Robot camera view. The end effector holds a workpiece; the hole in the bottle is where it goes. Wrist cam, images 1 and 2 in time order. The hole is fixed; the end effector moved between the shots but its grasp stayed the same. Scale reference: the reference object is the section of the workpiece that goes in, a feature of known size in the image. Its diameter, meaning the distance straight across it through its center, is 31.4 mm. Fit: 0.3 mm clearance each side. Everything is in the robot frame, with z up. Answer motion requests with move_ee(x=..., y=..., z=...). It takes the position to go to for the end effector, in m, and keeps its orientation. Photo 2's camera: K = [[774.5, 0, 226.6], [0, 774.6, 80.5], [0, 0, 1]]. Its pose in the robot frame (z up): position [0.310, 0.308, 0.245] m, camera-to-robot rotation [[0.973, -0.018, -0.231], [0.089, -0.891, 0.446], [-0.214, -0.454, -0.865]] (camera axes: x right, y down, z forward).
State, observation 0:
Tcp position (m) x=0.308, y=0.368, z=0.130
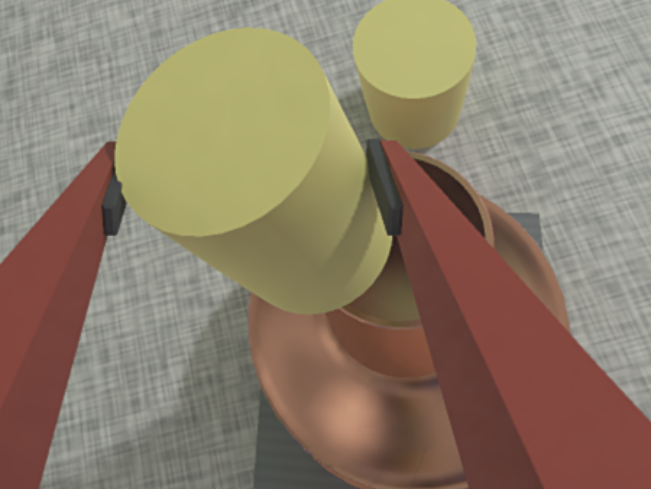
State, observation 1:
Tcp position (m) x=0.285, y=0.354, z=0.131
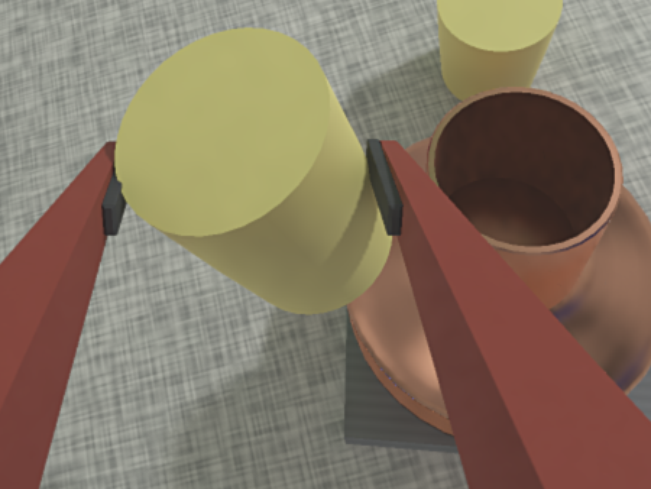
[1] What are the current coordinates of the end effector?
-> x=0.285, y=0.354, z=0.131

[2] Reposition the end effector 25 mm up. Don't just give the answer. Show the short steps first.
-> Now at x=0.285, y=0.354, z=0.131
Move by x=0.000, y=0.000, z=0.025
x: 0.285 + 0.000 = 0.285
y: 0.354 + 0.000 = 0.354
z: 0.131 + 0.025 = 0.156
Answer: move_ee(x=0.285, y=0.354, z=0.156)

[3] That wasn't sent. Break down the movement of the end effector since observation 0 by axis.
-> x=-0.023, y=-0.014, z=0.001
